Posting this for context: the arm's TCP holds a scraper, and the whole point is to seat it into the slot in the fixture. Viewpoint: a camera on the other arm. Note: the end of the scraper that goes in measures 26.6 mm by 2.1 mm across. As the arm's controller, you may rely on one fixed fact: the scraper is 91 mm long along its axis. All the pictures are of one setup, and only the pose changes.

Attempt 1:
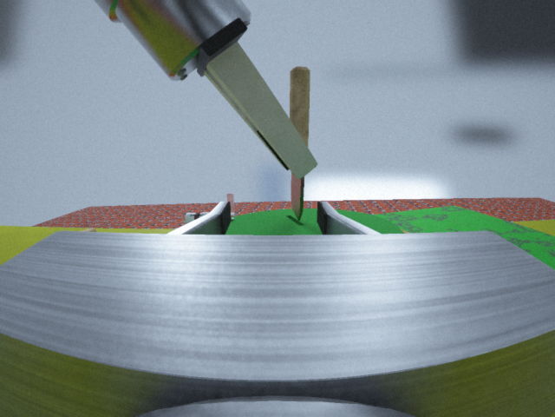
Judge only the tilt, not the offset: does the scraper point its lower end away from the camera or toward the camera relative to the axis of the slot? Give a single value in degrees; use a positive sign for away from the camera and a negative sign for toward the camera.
9

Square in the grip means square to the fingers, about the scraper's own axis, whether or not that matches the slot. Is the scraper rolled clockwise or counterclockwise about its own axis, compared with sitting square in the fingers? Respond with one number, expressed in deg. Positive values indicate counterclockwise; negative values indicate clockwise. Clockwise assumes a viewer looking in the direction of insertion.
-7

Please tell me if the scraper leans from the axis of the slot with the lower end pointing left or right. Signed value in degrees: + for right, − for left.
-4

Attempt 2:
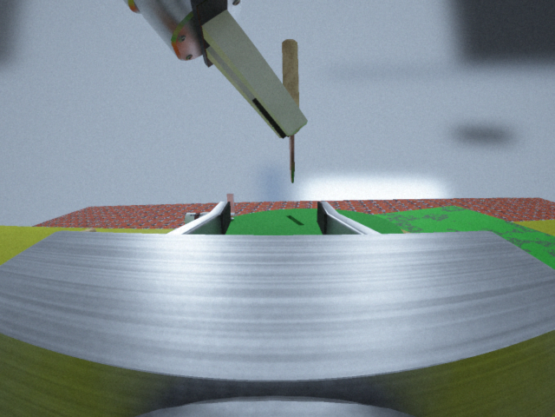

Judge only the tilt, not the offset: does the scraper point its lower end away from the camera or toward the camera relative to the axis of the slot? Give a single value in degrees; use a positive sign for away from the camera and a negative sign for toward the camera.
-2

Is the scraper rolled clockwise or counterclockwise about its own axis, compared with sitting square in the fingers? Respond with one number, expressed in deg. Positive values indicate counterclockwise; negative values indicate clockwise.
-10

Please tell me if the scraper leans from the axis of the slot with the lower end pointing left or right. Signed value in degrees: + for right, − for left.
-2

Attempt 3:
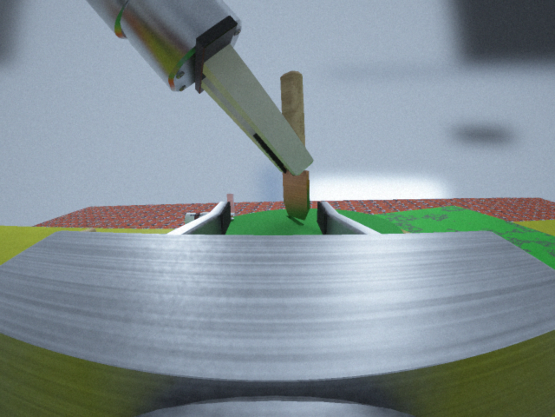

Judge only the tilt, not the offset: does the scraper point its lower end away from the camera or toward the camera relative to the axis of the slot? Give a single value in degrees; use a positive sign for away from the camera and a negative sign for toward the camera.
0

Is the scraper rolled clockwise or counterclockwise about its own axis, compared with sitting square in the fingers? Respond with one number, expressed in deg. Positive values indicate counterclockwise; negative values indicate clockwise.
15

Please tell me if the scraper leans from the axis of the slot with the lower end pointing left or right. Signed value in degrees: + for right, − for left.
0

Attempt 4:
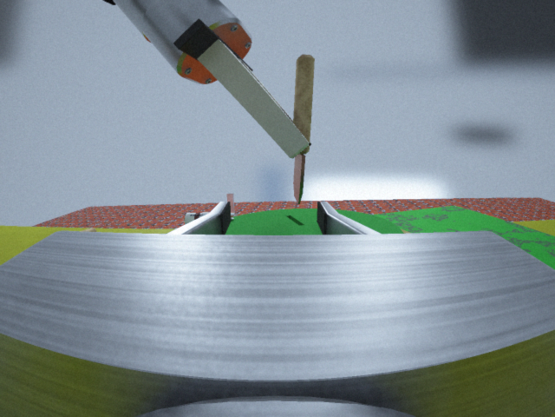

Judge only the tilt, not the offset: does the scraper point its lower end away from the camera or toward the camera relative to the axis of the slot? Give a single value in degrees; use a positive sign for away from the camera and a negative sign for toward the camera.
6

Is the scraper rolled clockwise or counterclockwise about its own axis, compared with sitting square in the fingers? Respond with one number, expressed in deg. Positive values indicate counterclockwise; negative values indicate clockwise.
14

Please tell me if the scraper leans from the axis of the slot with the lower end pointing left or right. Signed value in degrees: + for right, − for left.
-6

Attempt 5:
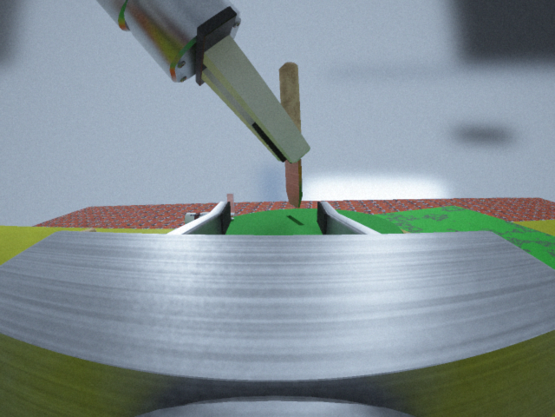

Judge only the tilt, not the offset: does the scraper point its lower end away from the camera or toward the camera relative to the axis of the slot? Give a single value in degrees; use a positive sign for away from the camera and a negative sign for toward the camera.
0

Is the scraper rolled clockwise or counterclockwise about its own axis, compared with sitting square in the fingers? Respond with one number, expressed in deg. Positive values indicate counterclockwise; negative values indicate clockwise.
0

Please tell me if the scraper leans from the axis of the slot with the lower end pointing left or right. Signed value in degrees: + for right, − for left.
0

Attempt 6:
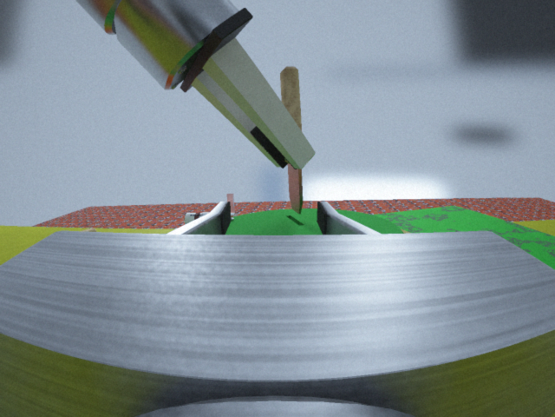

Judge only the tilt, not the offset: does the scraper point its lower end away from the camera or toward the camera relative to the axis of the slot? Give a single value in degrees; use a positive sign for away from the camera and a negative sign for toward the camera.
-1

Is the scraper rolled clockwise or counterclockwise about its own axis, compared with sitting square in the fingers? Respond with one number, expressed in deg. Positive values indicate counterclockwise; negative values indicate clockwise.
-14

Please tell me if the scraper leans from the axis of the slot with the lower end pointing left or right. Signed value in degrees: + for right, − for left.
1

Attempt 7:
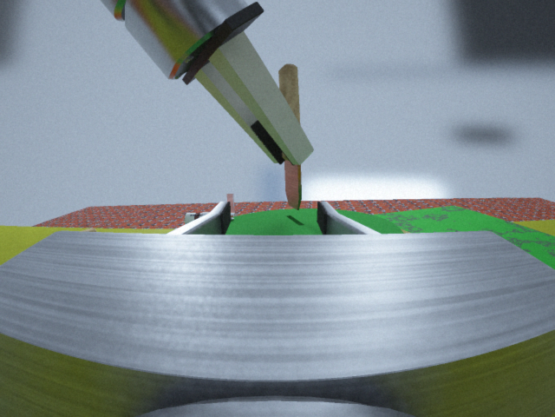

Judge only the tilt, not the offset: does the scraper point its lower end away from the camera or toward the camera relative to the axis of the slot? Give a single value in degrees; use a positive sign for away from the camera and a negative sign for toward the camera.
0

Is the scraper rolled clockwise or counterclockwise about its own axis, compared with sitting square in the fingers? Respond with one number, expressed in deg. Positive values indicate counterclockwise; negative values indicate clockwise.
-12

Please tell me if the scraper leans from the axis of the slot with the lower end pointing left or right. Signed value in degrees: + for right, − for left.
0

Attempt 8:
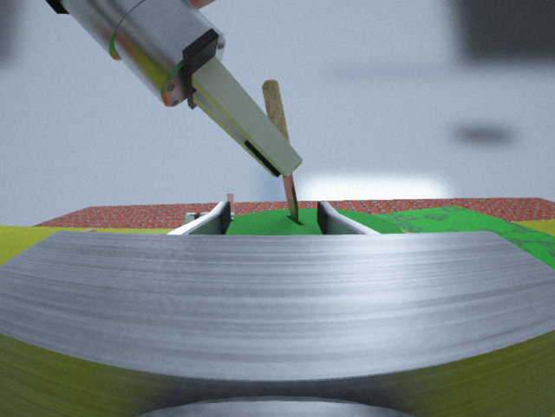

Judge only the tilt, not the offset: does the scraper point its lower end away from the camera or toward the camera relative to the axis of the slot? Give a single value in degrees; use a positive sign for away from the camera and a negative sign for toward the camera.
-4

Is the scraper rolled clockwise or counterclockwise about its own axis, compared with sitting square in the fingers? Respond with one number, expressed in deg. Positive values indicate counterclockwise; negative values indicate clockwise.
-7

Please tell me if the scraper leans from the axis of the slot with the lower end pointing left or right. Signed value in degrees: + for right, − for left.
8
